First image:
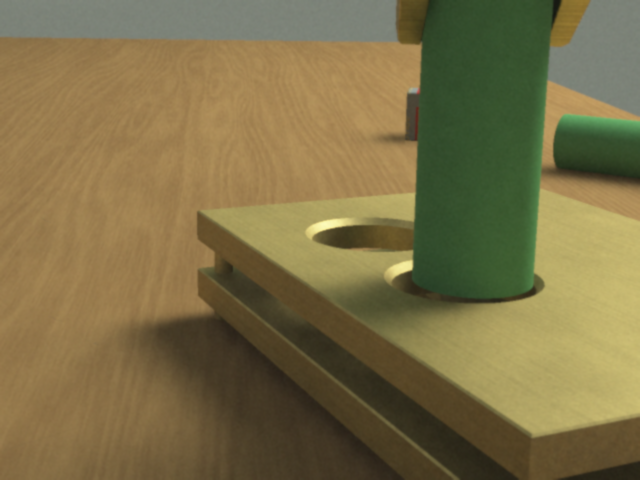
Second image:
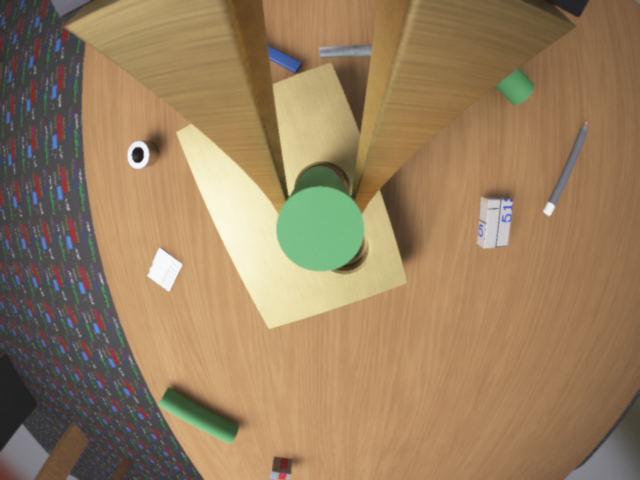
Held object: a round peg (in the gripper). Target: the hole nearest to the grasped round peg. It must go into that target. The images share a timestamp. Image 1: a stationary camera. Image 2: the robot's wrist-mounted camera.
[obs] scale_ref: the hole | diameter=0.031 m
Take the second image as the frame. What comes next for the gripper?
It's lined up and straight, so slide it straight in.
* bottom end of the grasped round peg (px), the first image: [472, 280]
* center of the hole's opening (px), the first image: [463, 278]
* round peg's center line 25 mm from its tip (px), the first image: [478, 164]
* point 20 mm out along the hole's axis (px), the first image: [468, 187]
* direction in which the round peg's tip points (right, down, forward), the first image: [-0.02, 0.97, 0.25]
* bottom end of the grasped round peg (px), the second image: [319, 187]
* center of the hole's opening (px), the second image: [322, 189]
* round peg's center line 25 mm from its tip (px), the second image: [319, 193]
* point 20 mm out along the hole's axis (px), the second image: [322, 194]
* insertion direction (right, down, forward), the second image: [0.00, -0.31, 0.95]
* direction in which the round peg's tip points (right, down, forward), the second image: [0.00, -0.31, 0.95]
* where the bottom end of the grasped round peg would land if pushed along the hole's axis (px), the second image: [319, 187]
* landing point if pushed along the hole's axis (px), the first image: [472, 280]
